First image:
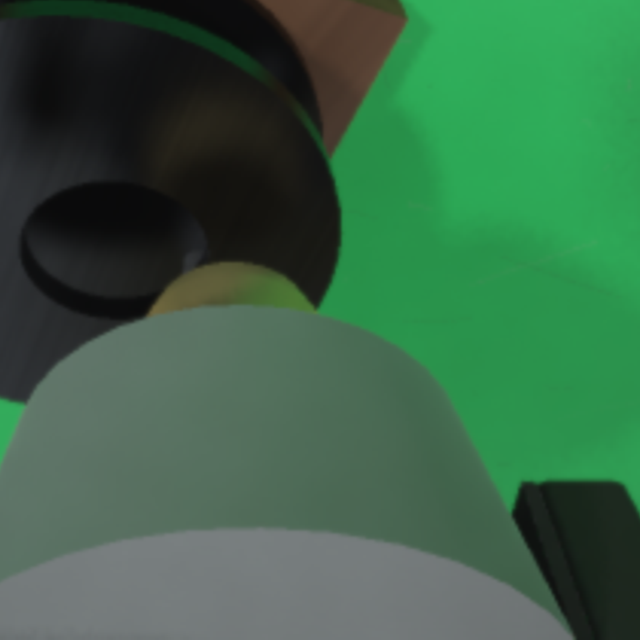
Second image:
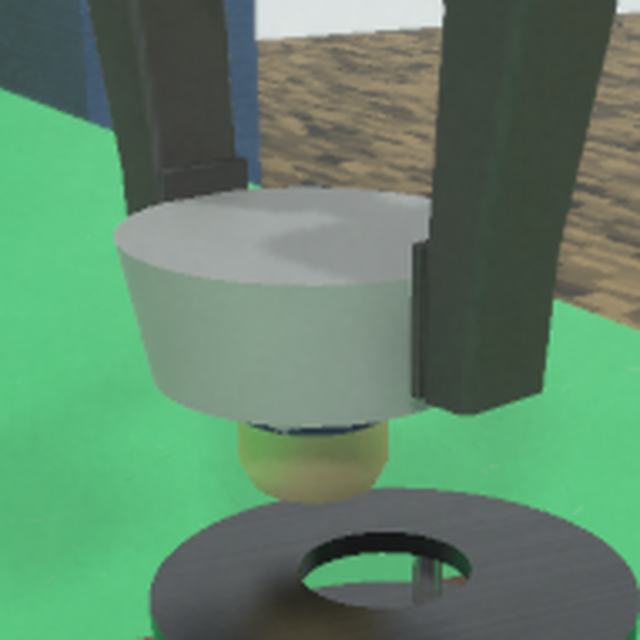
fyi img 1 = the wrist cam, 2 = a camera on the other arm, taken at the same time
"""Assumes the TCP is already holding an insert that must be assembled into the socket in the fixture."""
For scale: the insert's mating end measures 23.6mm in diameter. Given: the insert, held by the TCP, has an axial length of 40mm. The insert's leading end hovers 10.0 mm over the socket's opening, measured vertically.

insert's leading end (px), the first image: x=231, y=317
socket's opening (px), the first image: x=113, y=253
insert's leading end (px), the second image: x=314, y=477
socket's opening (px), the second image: x=385, y=568
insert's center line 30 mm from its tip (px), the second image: x=311, y=293
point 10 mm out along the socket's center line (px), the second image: x=385, y=508
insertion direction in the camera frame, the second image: [-0.03, 0.91, 0.41]
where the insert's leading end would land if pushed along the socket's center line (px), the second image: x=315, y=535
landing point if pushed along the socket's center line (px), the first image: x=229, y=254
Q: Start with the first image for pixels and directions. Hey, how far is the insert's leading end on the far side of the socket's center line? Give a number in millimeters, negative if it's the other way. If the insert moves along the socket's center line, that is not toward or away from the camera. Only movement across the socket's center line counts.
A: -1
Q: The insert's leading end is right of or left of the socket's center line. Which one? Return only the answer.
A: right
